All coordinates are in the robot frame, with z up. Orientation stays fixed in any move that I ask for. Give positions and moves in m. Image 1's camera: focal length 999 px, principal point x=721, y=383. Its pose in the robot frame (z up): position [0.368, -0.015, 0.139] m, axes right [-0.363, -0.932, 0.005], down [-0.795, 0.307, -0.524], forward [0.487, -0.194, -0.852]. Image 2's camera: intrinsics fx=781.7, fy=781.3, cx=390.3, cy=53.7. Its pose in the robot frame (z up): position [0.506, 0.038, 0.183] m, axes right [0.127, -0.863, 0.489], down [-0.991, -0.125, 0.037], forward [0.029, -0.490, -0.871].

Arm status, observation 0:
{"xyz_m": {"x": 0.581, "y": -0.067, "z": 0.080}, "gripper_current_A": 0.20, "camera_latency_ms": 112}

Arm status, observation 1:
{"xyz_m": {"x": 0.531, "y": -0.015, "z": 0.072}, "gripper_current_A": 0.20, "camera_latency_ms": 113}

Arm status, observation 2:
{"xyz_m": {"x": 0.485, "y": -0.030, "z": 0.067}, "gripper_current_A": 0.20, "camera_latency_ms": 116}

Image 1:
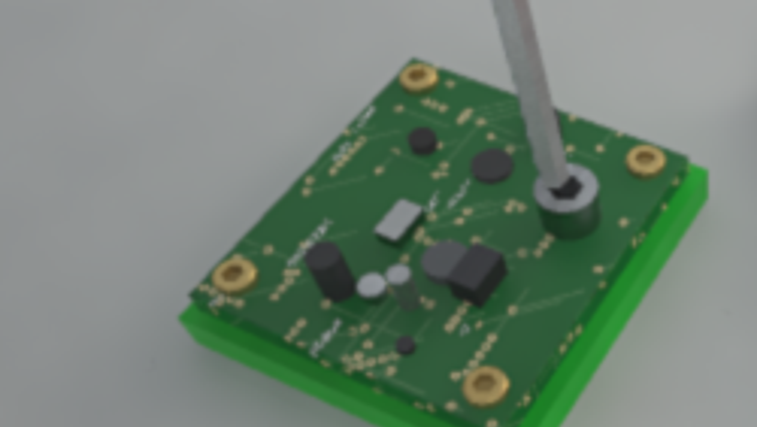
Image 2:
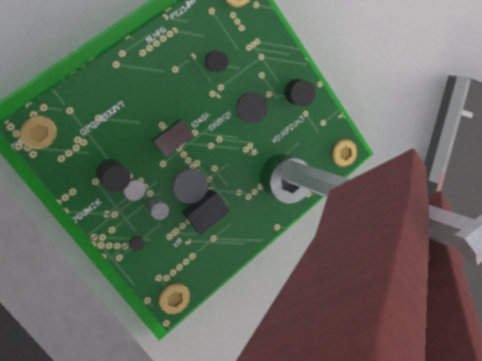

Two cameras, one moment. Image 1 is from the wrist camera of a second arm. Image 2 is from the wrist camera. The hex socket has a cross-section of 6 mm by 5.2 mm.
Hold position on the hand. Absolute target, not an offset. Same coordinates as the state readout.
{"x": 0.485, "y": -0.030, "z": 0.067}
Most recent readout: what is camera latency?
116 ms
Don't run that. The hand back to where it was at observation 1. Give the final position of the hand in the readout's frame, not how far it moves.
{"x": 0.531, "y": -0.015, "z": 0.072}
